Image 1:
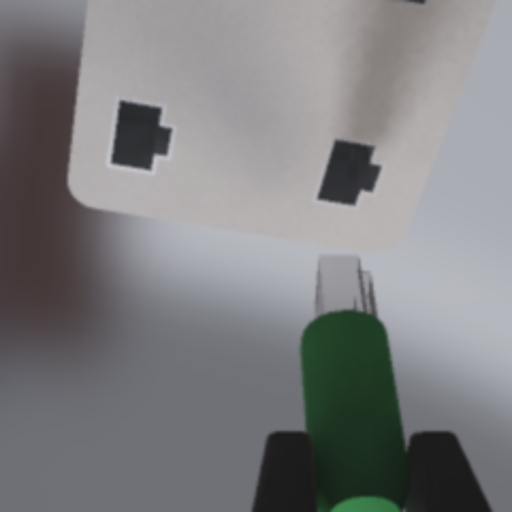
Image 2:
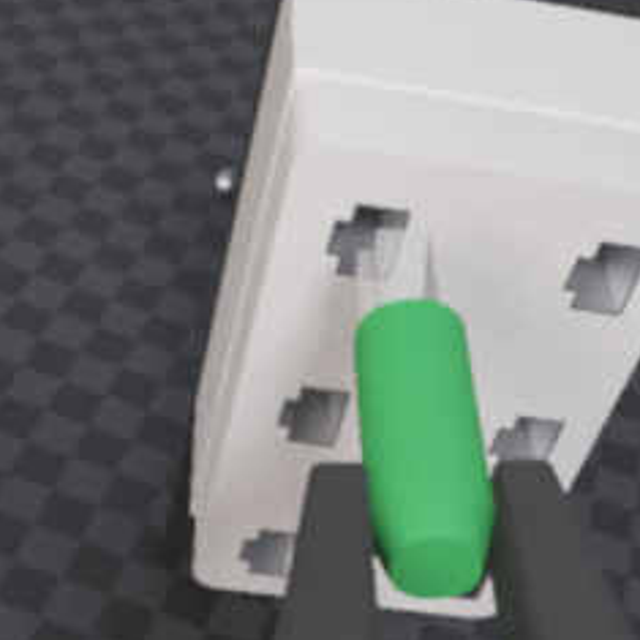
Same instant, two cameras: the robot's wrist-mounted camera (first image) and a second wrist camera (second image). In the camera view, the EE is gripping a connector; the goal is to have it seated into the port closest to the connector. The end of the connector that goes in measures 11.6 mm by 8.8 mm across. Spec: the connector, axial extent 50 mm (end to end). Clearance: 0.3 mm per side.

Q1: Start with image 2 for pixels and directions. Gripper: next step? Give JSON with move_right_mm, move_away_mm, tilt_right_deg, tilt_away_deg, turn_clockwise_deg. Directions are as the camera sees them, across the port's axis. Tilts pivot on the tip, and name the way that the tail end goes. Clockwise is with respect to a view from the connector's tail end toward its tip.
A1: {"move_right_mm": -3.4, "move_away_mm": 9.8, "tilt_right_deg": 0, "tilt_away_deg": 1, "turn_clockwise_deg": 12}

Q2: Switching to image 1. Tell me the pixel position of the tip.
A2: (336, 282)

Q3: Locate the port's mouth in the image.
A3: (345, 173)

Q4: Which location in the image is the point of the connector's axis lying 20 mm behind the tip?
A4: (345, 364)

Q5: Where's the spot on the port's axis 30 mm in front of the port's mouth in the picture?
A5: (362, 281)

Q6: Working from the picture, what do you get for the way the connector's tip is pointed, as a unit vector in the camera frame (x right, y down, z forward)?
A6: [0.00, -0.71, 0.70]

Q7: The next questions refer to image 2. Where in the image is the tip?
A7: (399, 264)

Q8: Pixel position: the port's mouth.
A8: (372, 243)

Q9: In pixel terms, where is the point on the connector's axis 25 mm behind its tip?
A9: (415, 398)

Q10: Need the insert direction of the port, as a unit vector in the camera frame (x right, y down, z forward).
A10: [0.01, -0.73, 0.69]

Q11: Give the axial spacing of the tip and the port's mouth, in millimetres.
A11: 17.1

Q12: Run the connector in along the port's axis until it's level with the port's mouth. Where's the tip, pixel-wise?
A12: (391, 185)

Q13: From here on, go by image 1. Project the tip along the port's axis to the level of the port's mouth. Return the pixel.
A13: (328, 223)

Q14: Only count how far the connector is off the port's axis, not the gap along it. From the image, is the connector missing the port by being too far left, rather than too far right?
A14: Yes
